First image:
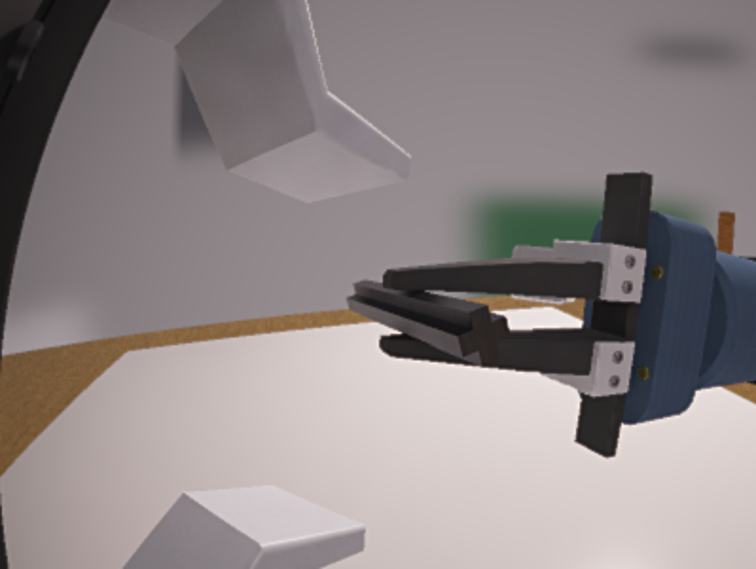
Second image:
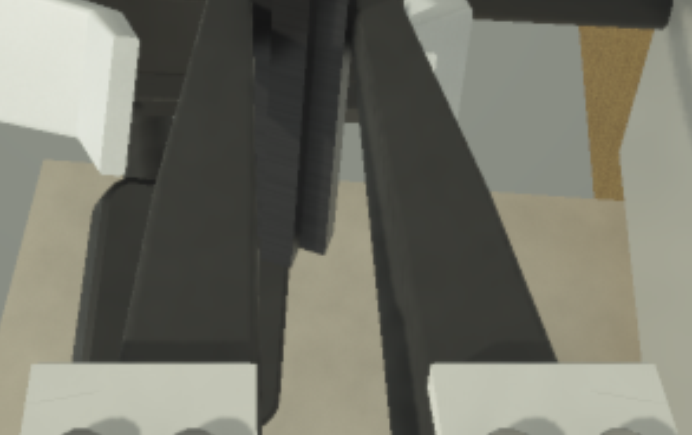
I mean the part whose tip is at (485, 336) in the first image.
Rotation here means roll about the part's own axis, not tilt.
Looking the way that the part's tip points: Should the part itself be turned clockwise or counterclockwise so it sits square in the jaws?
counterclockwise

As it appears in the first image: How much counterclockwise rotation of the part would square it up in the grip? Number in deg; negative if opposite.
-20

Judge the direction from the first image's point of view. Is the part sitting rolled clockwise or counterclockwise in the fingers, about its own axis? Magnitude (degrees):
counterclockwise, 20°

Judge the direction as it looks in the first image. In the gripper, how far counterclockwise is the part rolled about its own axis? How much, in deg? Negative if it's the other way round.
20

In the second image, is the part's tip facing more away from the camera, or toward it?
away
